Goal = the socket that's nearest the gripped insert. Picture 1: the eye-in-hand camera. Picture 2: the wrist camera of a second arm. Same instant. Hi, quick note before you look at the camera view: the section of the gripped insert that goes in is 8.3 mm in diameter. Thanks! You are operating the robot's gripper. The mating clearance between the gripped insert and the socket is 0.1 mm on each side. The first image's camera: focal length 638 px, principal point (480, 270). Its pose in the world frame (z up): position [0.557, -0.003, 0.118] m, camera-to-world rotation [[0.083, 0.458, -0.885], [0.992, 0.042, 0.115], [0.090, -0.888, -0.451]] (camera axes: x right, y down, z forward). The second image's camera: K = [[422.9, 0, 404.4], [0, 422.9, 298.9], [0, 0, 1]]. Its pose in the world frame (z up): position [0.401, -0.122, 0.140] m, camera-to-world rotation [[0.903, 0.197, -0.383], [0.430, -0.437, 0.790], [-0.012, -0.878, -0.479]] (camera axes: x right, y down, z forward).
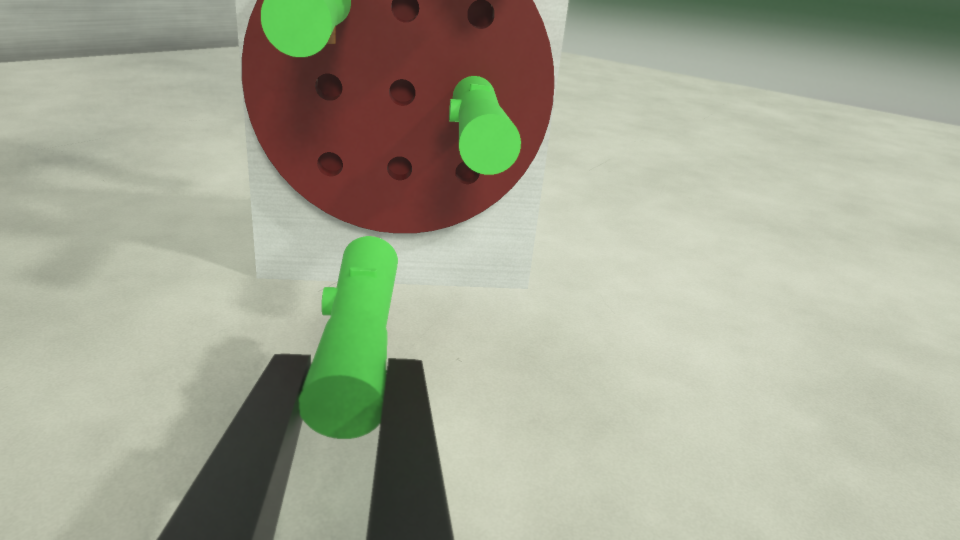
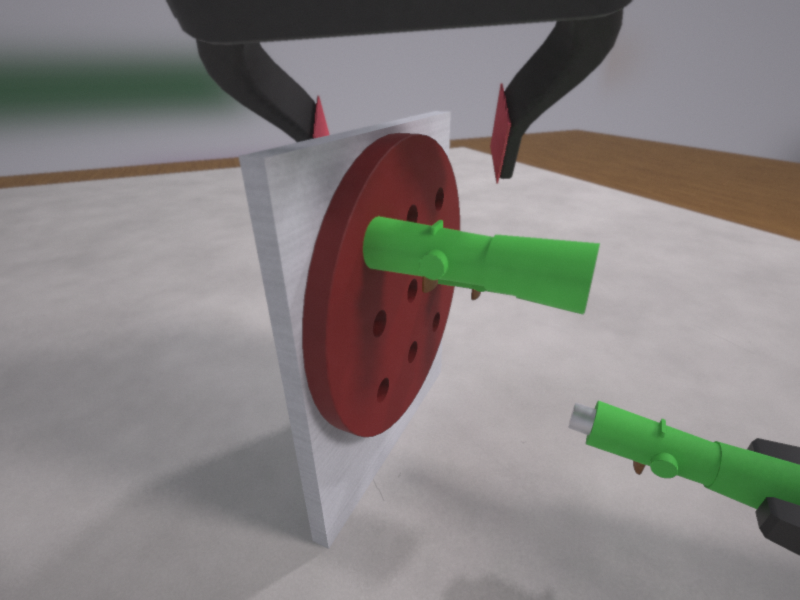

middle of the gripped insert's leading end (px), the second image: (571, 415)
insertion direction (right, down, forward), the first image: [-0.08, -0.46, 0.88]
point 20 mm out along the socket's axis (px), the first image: (397, 188)
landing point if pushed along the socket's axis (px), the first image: (383, 177)
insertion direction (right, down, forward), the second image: [-0.90, -0.20, 0.38]
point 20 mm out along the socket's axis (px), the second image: (464, 366)
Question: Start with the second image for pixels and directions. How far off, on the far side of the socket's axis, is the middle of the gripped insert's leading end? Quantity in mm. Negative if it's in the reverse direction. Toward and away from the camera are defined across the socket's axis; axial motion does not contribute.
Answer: -1.9
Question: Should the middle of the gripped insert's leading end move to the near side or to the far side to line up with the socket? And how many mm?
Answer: far side, 1.9 mm
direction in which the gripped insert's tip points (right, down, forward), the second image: [-0.89, -0.26, 0.37]
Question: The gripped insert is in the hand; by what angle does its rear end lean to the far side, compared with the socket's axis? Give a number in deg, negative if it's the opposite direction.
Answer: 1
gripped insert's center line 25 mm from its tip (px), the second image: (661, 446)
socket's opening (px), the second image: (412, 352)
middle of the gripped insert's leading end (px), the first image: (372, 248)
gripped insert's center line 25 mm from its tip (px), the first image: (362, 301)
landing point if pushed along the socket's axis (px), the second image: (406, 367)
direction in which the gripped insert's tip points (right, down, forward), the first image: [-0.05, -0.51, 0.86]
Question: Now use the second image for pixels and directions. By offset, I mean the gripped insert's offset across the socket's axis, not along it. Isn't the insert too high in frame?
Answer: No
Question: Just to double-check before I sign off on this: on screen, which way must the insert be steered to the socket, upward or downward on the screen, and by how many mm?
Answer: Upward, 6.1 mm
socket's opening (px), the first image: (399, 168)
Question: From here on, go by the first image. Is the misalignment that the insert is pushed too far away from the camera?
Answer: Yes
